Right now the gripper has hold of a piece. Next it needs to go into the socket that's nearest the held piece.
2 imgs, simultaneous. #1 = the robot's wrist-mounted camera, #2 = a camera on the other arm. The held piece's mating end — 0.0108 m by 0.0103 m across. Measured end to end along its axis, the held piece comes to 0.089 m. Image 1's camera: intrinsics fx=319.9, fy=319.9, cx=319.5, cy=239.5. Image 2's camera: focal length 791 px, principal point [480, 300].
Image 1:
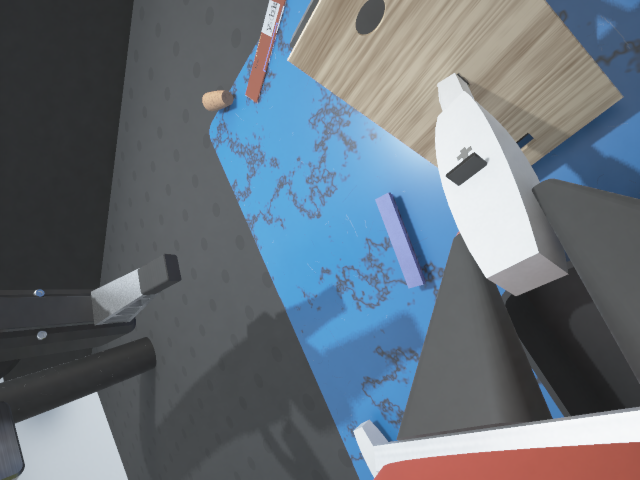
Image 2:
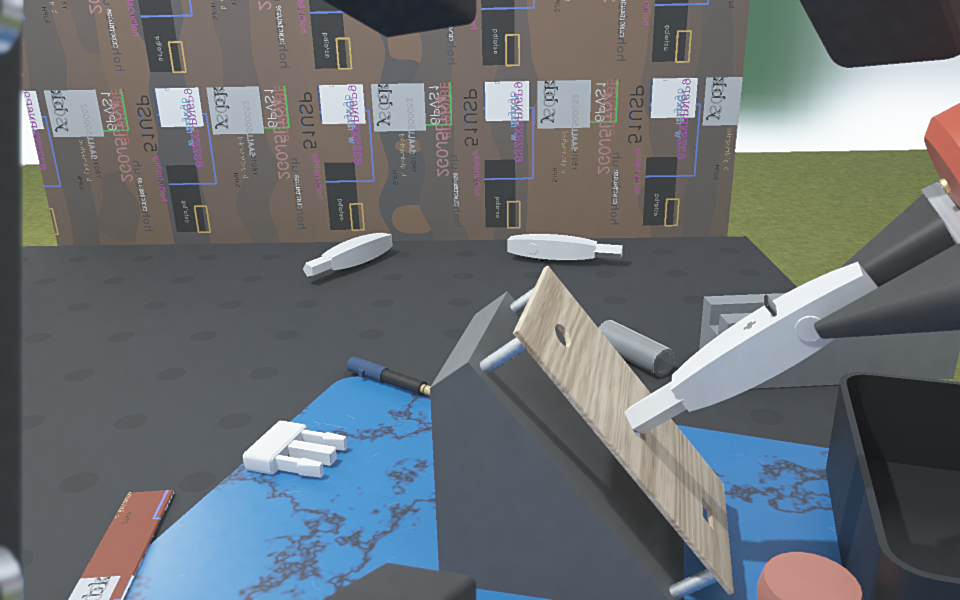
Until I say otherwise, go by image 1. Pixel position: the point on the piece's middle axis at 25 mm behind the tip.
[463, 119]
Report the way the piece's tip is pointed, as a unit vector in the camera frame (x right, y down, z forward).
[0.10, -0.74, 0.67]
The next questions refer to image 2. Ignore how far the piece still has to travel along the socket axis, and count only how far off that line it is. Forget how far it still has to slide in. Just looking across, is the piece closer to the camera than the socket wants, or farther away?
closer
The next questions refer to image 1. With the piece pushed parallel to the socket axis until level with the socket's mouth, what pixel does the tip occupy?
[450, 87]
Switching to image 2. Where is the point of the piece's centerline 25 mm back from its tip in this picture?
[692, 385]
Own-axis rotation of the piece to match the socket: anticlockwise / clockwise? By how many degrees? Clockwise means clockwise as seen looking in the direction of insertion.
0°
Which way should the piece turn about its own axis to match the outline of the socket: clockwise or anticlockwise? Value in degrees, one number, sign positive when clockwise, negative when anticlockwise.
0
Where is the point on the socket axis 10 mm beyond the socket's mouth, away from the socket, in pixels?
[660, 412]
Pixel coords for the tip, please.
[634, 420]
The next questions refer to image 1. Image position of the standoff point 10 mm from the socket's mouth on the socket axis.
[461, 101]
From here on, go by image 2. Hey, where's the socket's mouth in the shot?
[636, 425]
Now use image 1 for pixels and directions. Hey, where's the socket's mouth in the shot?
[454, 90]
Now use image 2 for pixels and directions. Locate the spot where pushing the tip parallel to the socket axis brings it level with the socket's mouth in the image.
[632, 421]
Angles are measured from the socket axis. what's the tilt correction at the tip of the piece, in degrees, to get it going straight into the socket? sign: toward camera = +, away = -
+5°
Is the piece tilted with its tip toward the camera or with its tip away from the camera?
It's tilted 5° with its tip away from the camera.
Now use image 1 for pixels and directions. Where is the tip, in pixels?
[450, 87]
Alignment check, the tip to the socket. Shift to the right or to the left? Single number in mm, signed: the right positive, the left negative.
1.9
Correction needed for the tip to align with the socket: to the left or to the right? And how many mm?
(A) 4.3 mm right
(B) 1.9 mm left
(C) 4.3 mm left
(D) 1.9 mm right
D
